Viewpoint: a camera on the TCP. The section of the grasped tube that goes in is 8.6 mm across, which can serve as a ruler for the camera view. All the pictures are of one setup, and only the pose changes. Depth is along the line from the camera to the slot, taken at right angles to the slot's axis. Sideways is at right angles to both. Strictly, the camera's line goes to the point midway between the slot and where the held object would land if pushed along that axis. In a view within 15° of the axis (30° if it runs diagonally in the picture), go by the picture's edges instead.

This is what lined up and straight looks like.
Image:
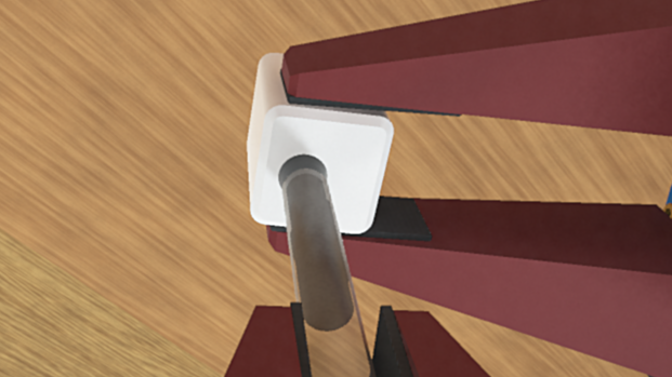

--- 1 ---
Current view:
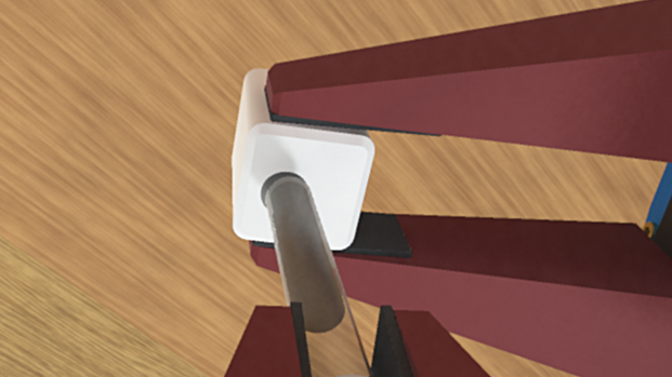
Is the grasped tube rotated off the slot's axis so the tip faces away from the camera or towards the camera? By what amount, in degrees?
away, 1.5°

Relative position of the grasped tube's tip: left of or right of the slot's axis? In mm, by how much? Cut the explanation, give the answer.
right, 0.6 mm

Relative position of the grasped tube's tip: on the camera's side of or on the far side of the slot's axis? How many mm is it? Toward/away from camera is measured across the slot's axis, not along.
camera's side, 1.8 mm
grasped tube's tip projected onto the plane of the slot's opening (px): (286, 184)
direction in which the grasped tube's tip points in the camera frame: [-0.04, -0.46, 0.89]
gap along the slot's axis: 4.8 mm

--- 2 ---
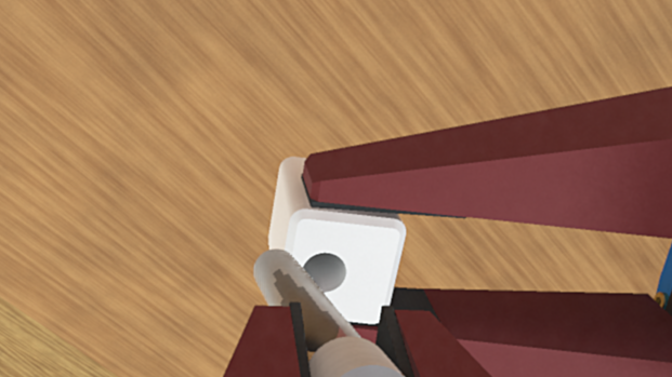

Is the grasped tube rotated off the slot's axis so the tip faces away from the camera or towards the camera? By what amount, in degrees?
away, 13.4°

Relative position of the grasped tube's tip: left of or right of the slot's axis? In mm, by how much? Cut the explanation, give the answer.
left, 9.3 mm

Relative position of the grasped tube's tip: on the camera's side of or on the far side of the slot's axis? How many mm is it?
camera's side, 9.0 mm
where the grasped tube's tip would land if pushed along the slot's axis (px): (271, 242)
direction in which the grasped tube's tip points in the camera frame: [-0.07, -0.17, 0.98]
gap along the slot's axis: 12.5 mm

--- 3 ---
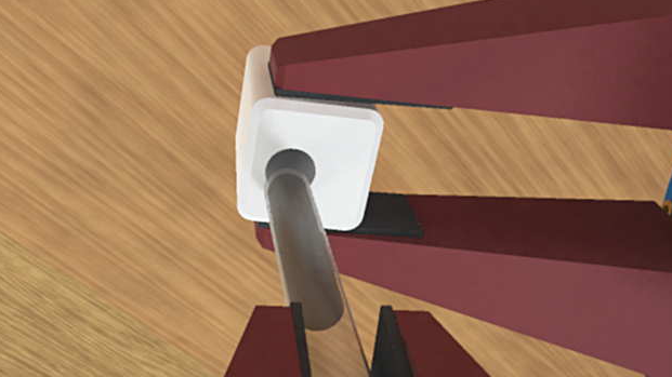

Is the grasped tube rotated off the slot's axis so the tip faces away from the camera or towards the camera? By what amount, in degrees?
towards, 0.5°

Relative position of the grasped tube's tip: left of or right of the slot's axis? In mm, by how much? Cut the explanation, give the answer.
left, 1.2 mm

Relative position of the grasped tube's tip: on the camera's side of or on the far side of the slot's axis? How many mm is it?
far side, 2.3 mm
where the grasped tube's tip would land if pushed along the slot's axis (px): (285, 184)
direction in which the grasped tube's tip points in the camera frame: [-0.04, -0.49, 0.87]
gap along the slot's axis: 1.6 mm

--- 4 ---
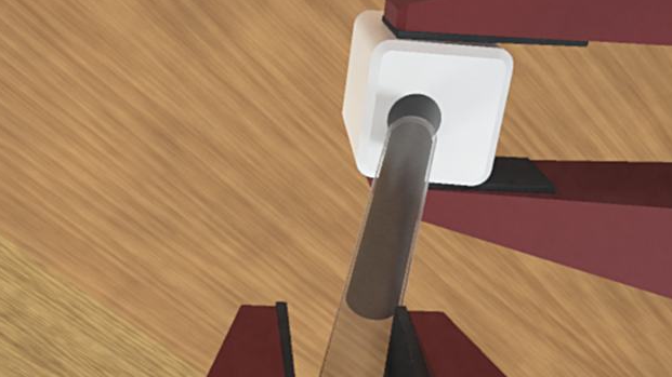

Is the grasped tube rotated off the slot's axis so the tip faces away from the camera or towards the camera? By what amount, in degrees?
towards, 9.8°

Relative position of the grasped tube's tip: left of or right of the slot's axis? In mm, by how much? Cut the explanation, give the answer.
left, 1.5 mm

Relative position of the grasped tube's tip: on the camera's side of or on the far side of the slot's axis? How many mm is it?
far side, 1.4 mm
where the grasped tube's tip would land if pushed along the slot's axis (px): (410, 130)
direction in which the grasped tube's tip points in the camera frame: [0.30, -0.67, 0.68]
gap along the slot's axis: 2.6 mm

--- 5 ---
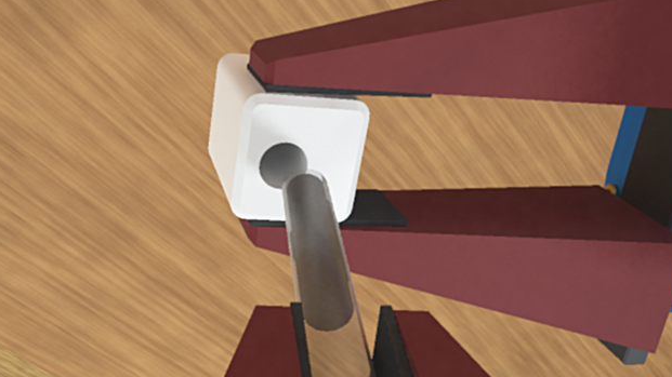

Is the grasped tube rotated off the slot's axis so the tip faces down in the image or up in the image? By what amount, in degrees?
up, 4.0°

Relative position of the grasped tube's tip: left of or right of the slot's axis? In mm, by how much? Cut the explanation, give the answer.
right, 3.1 mm

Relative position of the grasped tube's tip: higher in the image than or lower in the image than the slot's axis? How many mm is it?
lower, 2.7 mm
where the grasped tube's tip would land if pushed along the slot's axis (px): (299, 178)
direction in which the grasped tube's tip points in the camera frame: [0.01, -0.49, 0.87]
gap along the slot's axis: 4.7 mm

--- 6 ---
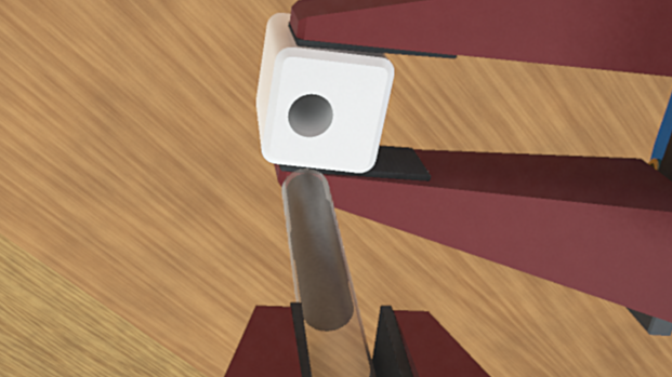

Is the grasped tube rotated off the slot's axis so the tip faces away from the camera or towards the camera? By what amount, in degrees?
towards, 2.3°

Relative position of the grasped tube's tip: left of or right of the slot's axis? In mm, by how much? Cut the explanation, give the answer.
left, 4.4 mm

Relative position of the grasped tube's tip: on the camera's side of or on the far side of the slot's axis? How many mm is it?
far side, 5.5 mm
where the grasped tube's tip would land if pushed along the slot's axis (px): (295, 146)
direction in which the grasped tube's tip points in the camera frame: [0.01, -0.49, 0.87]
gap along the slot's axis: 21.6 mm

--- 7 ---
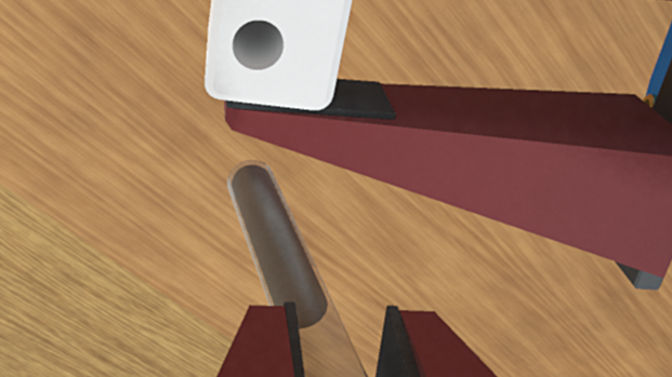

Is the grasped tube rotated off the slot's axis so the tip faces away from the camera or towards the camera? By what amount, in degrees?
towards, 1.3°

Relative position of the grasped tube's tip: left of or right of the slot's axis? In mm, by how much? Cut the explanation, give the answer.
left, 3.1 mm

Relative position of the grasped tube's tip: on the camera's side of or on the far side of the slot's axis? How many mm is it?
far side, 21.0 mm
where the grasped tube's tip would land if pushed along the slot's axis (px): (248, 153)
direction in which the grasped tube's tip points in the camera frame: [-0.16, -0.52, 0.84]
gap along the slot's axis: 10.8 mm
